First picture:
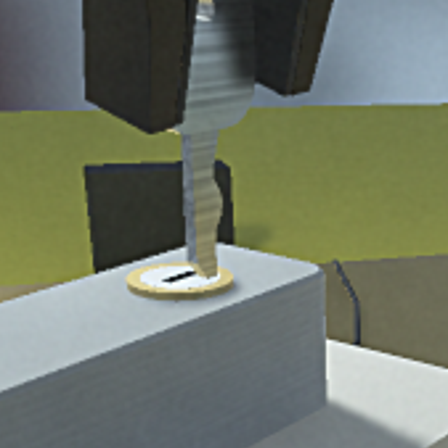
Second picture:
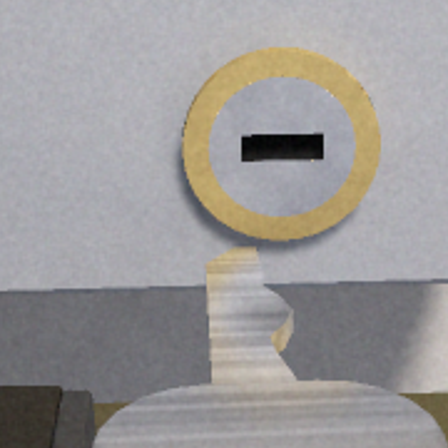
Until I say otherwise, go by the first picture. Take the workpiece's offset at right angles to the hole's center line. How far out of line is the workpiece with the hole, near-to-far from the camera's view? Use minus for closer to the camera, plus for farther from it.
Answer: -9 mm
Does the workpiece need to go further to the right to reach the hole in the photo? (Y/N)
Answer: N
